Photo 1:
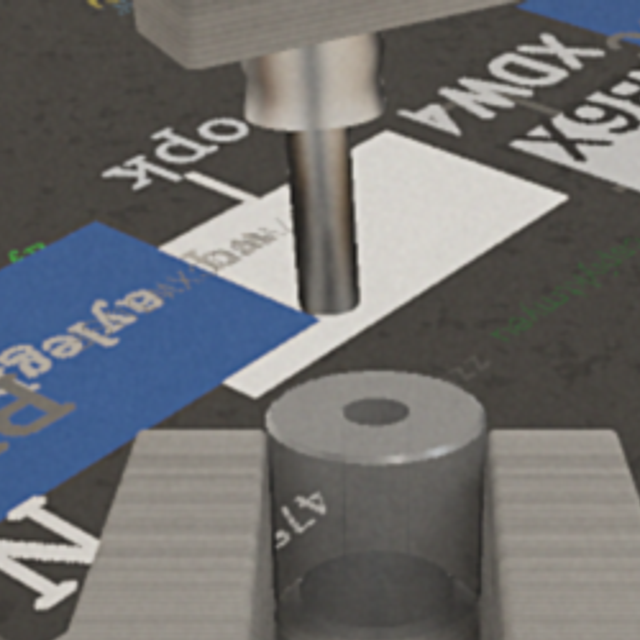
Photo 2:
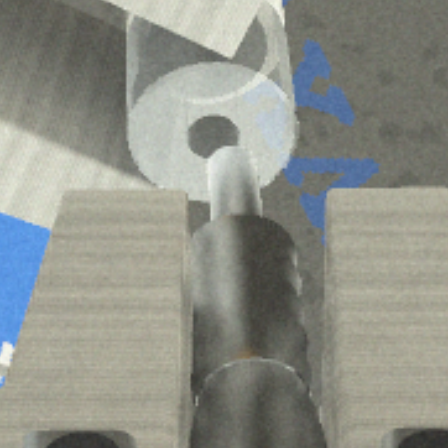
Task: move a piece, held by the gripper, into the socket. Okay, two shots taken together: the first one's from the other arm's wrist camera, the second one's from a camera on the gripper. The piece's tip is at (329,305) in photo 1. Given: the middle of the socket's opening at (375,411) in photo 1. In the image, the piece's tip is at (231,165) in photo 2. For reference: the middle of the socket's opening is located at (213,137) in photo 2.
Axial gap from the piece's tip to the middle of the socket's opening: 7.9 mm
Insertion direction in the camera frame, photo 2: [-0.07, -0.72, 0.69]
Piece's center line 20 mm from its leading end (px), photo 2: (245,312)
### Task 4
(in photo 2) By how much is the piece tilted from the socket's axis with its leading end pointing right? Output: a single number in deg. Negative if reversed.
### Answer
0
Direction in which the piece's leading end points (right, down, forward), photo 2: [-0.07, -0.68, 0.73]
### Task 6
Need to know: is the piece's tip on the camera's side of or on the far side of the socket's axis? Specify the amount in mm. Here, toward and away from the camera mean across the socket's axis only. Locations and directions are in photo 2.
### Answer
2.7 mm to the camera's side
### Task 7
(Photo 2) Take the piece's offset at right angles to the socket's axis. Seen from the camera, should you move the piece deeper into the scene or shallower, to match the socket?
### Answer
Deeper
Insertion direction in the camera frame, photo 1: [0.01, 0.85, 0.52]
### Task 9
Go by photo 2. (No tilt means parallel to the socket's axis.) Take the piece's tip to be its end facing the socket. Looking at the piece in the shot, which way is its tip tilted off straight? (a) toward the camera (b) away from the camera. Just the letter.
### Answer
b
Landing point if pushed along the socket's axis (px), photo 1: (332,411)
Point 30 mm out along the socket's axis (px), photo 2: (229,367)
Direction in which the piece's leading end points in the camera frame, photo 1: [0.05, 0.84, 0.54]
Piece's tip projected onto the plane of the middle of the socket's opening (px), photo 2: (227,111)
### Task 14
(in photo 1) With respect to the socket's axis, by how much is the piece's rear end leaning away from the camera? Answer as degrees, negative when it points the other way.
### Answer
-1
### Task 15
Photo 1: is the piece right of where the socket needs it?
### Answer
no
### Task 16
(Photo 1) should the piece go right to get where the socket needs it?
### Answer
yes
